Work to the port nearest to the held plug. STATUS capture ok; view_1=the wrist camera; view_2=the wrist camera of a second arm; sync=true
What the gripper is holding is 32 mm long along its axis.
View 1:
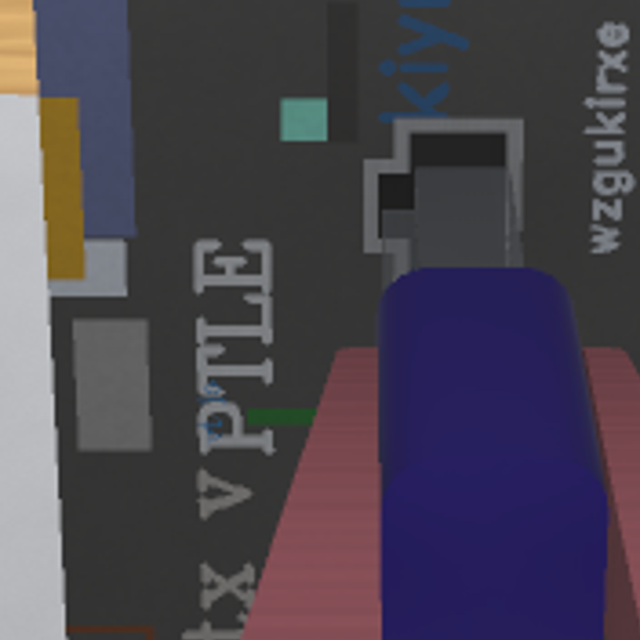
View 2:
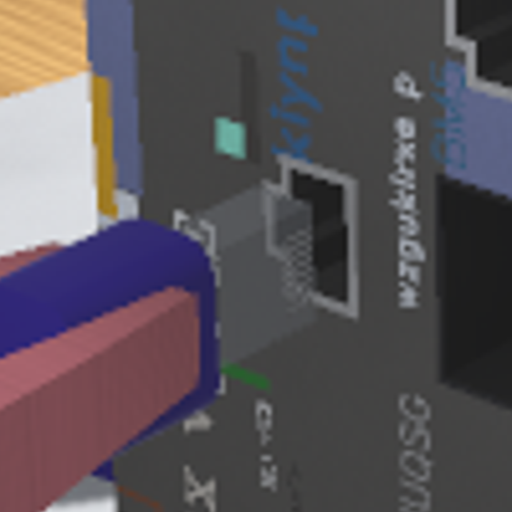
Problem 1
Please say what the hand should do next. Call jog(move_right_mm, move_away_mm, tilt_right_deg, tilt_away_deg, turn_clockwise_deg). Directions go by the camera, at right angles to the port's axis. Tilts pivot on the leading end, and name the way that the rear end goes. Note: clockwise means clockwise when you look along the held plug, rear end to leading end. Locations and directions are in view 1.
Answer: jog(0.0, 0.0, 0, 0, 0)
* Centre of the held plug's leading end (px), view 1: [460, 239]
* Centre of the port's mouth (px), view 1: [457, 206]
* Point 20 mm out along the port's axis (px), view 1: [473, 386]
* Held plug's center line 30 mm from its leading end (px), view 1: [490, 558]
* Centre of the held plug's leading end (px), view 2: [288, 252]
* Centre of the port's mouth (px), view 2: [319, 236]
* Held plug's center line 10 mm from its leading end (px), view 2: [212, 290]
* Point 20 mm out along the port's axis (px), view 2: [165, 312]
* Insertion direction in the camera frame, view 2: [0.67, -0.31, 0.67]
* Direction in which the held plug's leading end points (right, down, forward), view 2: [0.67, -0.31, 0.67]
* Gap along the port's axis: 0.0042 m
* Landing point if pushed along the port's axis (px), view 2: [319, 236]
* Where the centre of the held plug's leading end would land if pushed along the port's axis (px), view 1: [457, 206]
